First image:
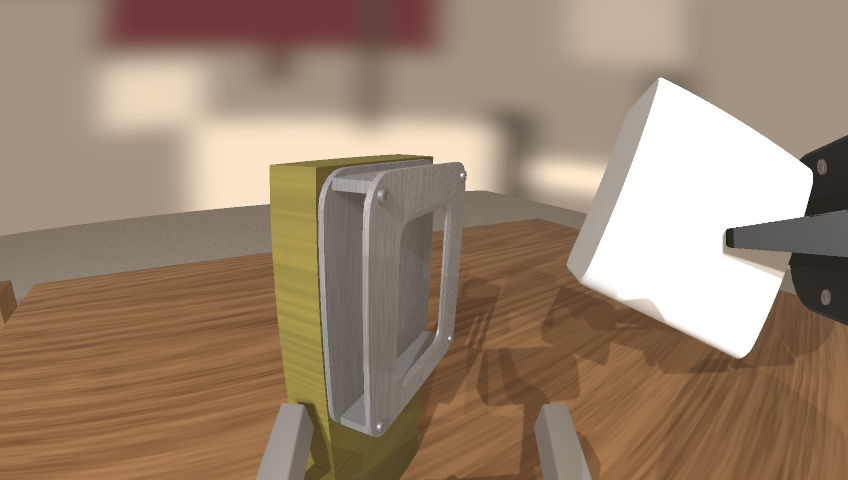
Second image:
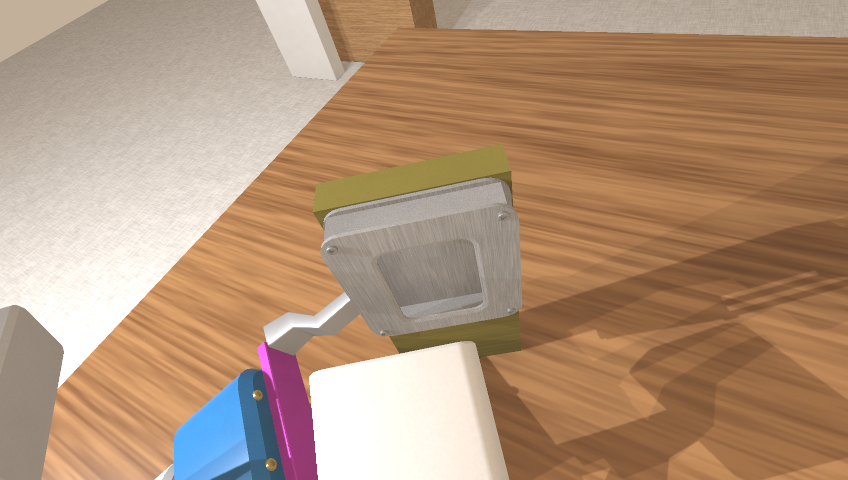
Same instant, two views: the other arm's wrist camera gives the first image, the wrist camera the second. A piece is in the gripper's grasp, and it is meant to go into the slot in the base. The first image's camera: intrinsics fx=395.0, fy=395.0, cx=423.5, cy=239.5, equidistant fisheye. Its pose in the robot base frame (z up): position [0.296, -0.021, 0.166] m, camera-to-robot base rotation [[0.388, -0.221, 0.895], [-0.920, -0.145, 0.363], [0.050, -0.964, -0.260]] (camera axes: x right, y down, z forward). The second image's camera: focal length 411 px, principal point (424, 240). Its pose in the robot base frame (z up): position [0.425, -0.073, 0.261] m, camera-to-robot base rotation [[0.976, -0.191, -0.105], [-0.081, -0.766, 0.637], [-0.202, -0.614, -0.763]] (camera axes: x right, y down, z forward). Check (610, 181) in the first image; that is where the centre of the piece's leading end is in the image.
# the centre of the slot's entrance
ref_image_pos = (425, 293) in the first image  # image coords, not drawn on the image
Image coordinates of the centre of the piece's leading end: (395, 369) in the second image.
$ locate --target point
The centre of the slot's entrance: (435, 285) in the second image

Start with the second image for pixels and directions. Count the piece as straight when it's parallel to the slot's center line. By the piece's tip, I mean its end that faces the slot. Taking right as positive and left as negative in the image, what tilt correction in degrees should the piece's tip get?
7°

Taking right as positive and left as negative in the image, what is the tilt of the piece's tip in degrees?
-7°

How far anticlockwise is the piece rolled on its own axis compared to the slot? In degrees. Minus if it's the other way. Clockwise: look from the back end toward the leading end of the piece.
-12

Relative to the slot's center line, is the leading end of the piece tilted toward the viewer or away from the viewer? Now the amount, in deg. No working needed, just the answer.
16° toward

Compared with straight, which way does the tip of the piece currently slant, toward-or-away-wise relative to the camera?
Toward the camera

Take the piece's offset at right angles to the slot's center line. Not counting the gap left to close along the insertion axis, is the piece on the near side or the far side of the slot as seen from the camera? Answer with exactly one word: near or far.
near

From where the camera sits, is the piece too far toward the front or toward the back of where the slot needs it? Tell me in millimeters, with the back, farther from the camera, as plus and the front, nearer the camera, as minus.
-41.2 mm
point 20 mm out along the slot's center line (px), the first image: (484, 305)
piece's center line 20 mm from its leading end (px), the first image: (676, 214)
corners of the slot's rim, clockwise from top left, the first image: (403, 225), (450, 204), (440, 338), (398, 389)
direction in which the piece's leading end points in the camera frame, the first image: [-0.89, -0.41, 0.21]
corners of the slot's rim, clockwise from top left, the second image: (373, 257), (472, 238), (485, 308), (406, 322)
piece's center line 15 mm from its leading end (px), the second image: (405, 430)
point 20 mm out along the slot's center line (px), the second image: (440, 328)
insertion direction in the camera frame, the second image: [-0.08, -0.77, 0.64]
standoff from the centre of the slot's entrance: 51.9 mm
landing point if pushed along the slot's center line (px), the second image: (389, 223)
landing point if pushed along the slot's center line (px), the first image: (422, 161)

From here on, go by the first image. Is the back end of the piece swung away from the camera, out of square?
Yes

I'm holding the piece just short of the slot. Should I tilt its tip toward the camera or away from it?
Away from the camera.

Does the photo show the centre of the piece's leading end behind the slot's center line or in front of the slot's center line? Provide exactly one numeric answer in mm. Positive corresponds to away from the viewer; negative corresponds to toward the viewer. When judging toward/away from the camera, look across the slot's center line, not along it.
-18.8
